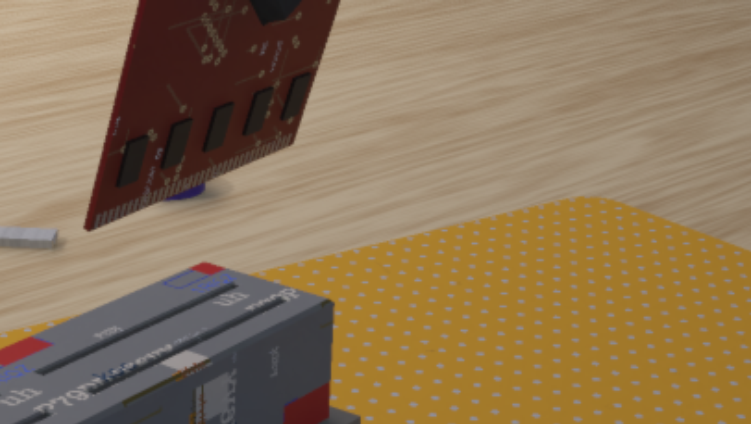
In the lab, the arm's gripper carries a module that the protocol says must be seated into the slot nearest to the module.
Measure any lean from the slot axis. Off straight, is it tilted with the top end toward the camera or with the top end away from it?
Top toward
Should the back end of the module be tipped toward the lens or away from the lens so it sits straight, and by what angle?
Away from the lens, 14.1°
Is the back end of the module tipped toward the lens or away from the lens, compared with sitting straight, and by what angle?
Toward the lens, 14.1°
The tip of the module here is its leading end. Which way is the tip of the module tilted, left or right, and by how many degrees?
Left, 13.6 degrees
